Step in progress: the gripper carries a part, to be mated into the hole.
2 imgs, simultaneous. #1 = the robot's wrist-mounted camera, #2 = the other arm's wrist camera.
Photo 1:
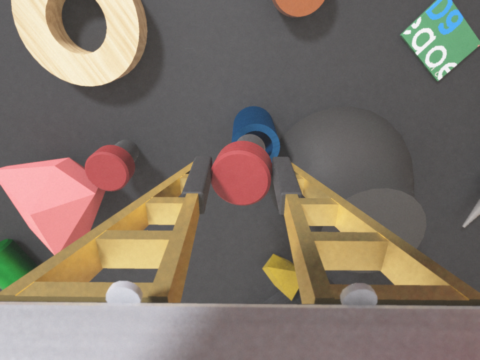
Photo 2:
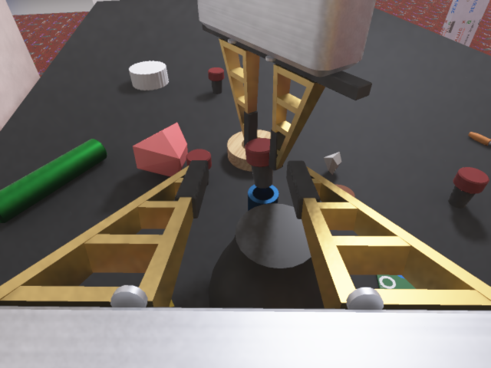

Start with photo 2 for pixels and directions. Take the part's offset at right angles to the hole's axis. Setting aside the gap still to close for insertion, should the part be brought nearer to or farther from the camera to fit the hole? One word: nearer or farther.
nearer
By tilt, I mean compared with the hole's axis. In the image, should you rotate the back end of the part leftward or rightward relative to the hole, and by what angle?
Rightward, 5°
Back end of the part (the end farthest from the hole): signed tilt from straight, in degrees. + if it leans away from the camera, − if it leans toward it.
6°
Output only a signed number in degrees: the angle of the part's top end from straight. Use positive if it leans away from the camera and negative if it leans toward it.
6
